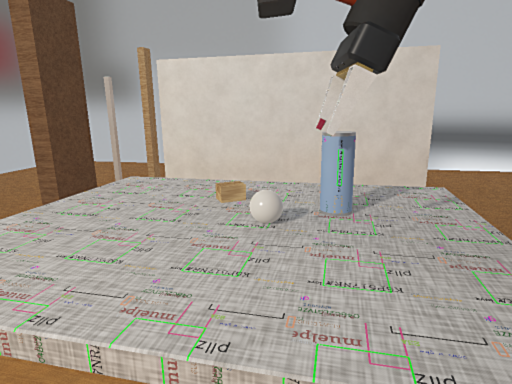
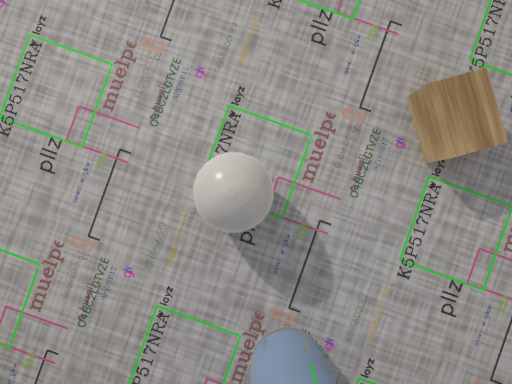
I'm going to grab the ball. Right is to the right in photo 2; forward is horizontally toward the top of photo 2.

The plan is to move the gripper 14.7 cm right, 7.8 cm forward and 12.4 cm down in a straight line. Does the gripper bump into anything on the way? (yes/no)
yes
